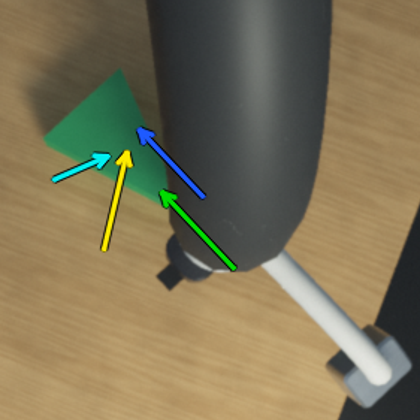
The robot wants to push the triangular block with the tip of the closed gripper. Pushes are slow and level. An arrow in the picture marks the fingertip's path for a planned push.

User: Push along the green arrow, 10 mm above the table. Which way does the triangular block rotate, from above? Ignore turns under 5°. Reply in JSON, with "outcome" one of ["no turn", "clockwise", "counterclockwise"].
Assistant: {"outcome": "no turn"}
